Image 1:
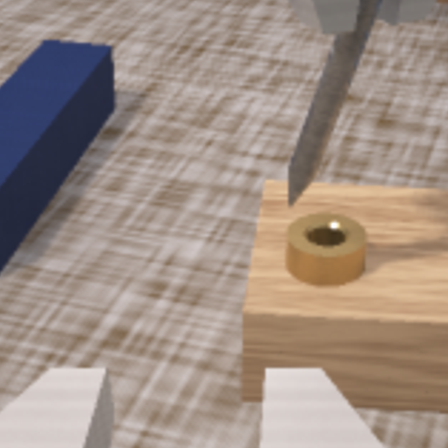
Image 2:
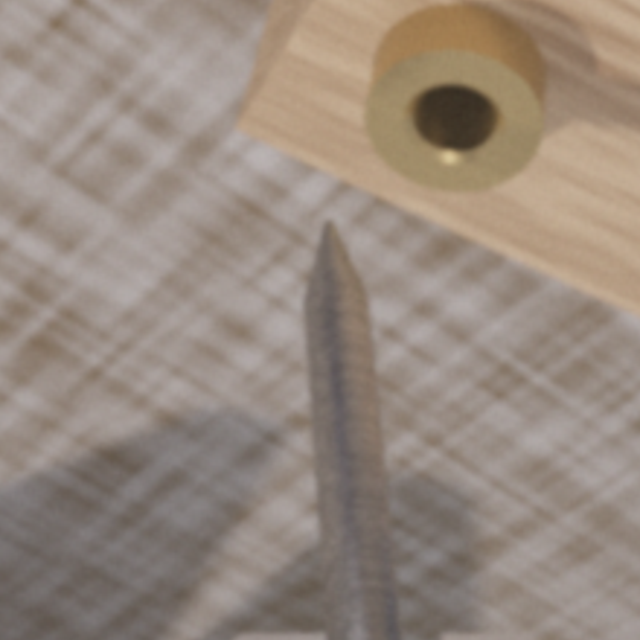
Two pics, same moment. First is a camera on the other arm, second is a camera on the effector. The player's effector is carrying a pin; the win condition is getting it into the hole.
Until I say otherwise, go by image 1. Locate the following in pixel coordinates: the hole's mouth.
(326, 233)
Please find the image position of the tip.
(289, 205)
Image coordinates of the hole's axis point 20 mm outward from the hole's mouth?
(330, 145)
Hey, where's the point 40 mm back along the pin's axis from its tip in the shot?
(354, 29)
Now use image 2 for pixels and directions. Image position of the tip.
(329, 222)
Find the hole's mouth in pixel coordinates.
(454, 123)
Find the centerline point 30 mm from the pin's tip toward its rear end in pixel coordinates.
(355, 535)
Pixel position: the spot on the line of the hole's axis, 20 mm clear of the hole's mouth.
(434, 274)
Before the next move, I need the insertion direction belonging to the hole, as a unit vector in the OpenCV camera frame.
[0.02, -0.66, 0.75]
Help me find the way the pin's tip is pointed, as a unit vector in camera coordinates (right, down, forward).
[-0.15, -0.80, 0.58]
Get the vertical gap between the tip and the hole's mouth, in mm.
10.7 mm
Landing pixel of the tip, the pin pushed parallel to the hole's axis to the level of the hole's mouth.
(344, 145)
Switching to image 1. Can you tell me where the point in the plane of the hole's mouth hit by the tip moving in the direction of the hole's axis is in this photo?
(288, 252)
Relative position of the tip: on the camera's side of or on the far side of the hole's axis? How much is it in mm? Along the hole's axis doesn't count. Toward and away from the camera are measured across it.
Camera's side, 7.4 mm
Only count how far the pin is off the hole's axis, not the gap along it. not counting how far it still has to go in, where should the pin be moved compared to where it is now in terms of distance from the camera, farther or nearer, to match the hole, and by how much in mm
farther, 7.4 mm
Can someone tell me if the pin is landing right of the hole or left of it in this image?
It's landing left of it.
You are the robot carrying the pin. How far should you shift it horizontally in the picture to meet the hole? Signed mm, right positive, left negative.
+7.4 mm
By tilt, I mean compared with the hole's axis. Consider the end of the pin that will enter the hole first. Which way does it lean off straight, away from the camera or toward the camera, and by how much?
Away from the camera, 6°
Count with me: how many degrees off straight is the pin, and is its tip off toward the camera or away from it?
6 degrees, away from the camera.
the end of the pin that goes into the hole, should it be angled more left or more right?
right
